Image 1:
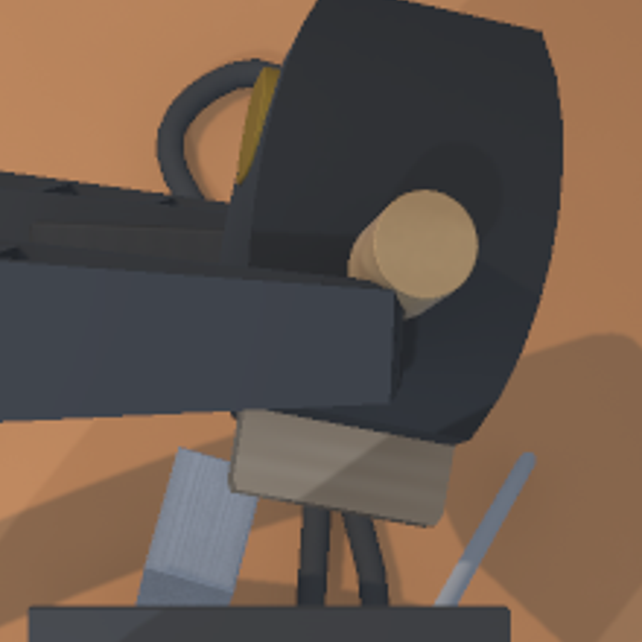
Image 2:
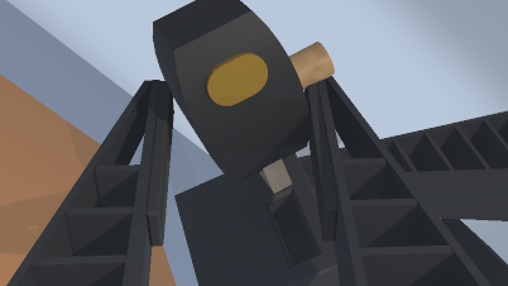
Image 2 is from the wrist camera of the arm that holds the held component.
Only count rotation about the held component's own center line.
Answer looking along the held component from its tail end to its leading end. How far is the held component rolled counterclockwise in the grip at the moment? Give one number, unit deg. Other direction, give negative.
18.7
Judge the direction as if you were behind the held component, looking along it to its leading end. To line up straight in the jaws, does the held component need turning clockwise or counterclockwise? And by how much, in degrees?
clockwise, 18.7°
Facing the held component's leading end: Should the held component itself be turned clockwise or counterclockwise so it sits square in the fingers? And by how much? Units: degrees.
counterclockwise, 18.7°
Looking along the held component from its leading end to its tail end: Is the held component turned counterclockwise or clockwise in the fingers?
clockwise
